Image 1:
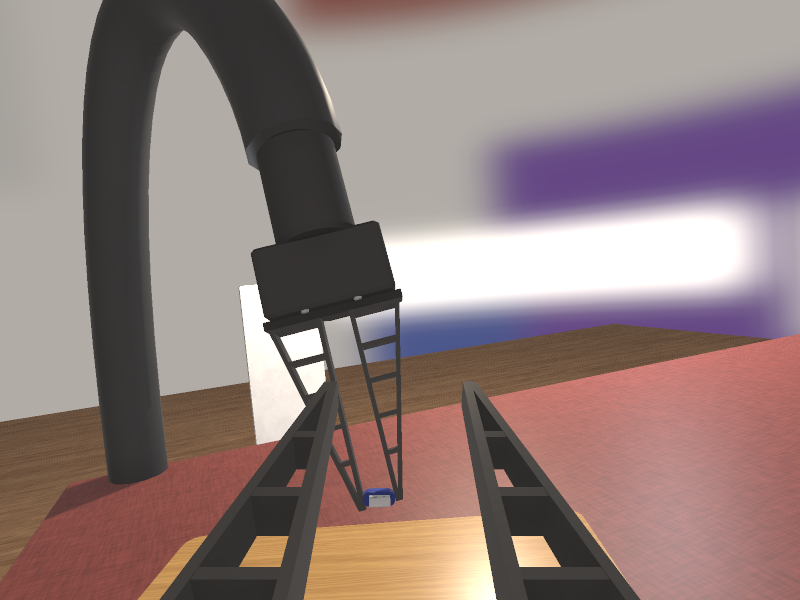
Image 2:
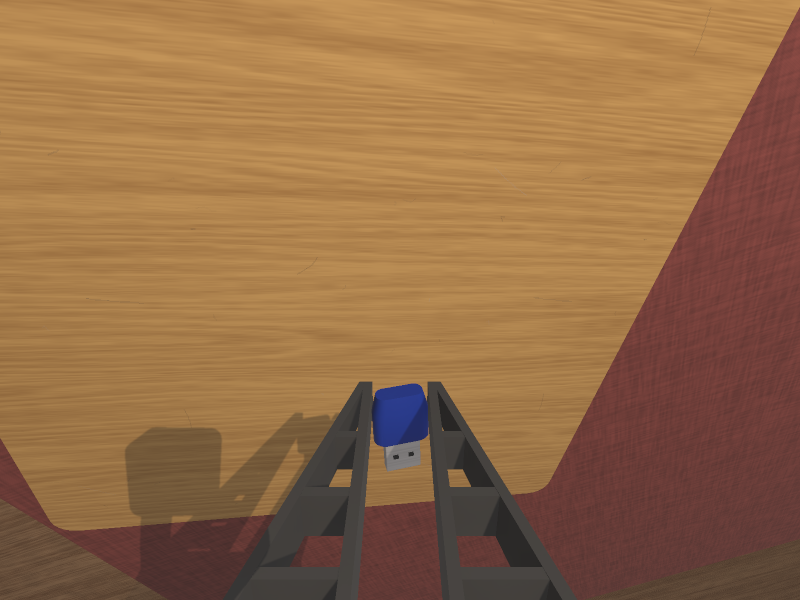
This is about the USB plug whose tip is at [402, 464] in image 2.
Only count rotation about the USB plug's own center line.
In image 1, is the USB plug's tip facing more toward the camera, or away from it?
toward
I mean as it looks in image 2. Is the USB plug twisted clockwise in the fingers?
no
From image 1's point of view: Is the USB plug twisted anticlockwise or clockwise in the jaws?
clockwise
